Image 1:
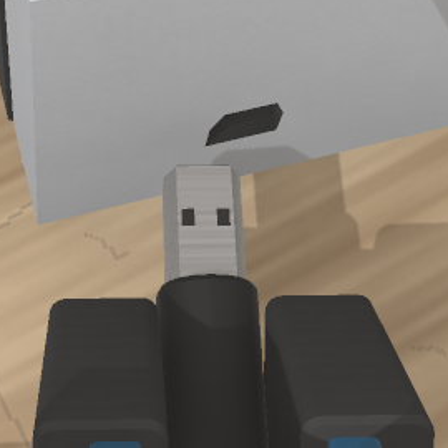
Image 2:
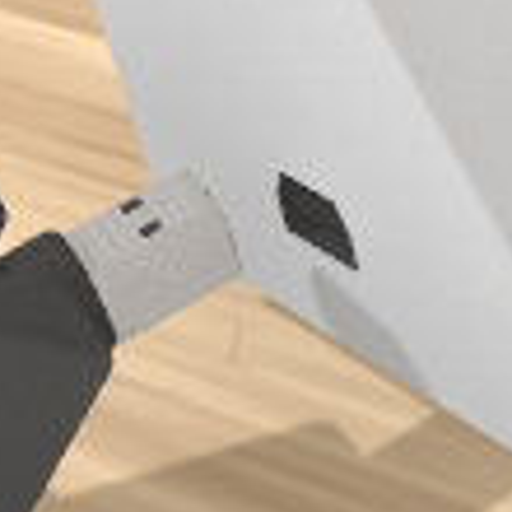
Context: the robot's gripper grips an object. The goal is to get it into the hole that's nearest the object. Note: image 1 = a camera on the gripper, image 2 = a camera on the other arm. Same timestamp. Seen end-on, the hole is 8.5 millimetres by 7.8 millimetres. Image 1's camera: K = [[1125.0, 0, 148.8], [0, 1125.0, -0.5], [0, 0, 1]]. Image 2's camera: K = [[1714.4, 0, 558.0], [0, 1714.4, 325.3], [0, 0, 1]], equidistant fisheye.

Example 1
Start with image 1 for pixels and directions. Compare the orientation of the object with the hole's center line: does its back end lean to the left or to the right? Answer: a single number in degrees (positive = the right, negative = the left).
-14

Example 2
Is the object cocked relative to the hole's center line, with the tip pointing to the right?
Yes

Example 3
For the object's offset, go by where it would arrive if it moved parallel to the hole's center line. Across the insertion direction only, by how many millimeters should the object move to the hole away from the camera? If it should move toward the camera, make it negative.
+2.4 mm

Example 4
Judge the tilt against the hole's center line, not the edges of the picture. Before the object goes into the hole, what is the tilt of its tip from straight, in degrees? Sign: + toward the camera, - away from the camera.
-4°

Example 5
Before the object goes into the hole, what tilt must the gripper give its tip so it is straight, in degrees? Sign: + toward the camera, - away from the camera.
+4°

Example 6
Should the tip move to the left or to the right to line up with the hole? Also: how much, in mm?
6.3 mm right

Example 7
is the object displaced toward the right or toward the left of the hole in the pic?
toward the left
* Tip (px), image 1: (201,177)
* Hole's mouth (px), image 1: (245,123)
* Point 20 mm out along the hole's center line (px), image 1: (307,300)
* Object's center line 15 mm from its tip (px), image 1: (207,320)
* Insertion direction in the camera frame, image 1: [-0.27, -0.84, 0.47]
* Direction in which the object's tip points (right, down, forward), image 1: [-0.02, -0.86, 0.52]
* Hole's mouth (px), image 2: (314,219)
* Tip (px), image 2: (212,215)
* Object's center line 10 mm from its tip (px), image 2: (106,275)
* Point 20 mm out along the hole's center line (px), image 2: (137,378)
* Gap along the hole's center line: 5.0 mm
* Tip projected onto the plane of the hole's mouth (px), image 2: (255,179)
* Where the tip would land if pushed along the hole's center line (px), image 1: (187,134)
